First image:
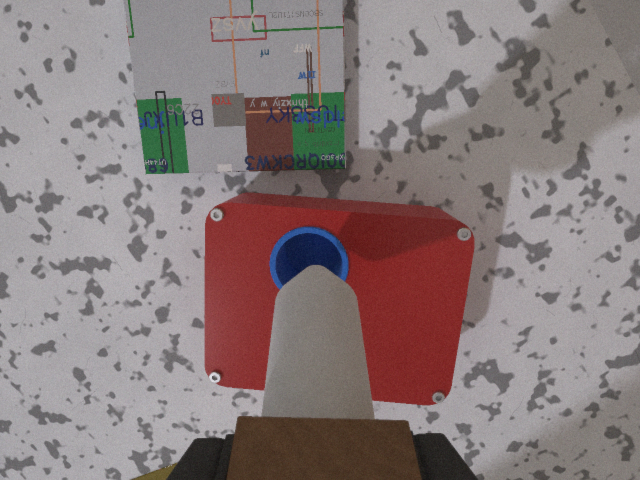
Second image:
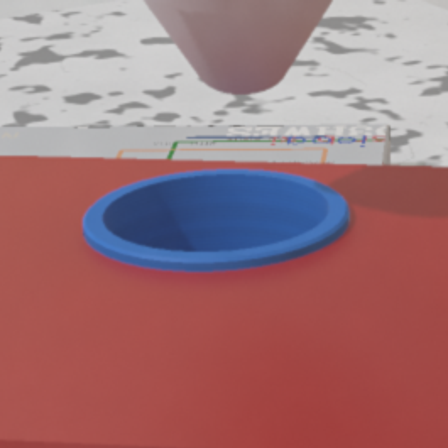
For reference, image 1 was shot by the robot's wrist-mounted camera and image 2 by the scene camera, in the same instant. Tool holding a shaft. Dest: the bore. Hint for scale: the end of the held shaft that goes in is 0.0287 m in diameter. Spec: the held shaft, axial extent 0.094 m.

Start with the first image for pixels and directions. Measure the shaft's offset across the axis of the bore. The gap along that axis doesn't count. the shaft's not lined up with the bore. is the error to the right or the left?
to the right

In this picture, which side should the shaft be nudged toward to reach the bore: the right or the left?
It should be nudged toward the left.

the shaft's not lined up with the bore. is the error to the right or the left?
to the right

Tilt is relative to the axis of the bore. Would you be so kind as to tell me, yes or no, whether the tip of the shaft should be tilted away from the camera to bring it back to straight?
Yes

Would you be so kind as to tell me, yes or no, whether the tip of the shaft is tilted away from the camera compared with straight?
No

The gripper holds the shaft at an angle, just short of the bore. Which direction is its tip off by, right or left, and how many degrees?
Left, 7 degrees

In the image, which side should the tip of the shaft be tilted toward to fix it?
Right

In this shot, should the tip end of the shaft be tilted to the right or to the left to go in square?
It should be tilted to the right.

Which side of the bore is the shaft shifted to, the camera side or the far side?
The camera side, 2 mm.

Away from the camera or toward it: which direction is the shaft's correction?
Away from the camera.

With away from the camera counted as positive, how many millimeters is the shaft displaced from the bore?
-2 mm
